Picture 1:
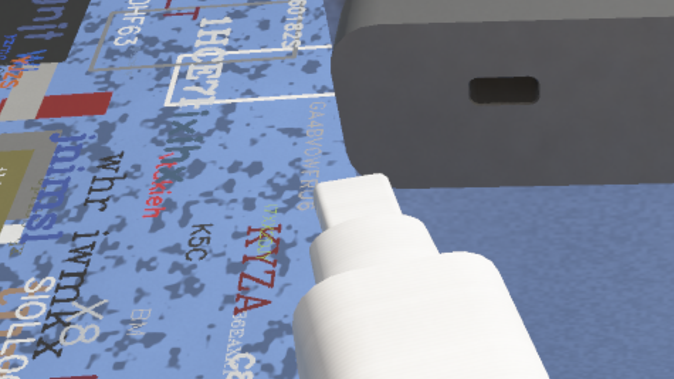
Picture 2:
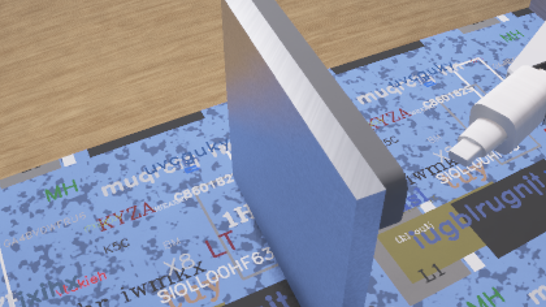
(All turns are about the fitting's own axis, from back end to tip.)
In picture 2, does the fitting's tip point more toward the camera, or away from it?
Toward
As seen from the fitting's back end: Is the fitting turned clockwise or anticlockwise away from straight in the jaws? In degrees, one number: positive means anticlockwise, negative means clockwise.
-6
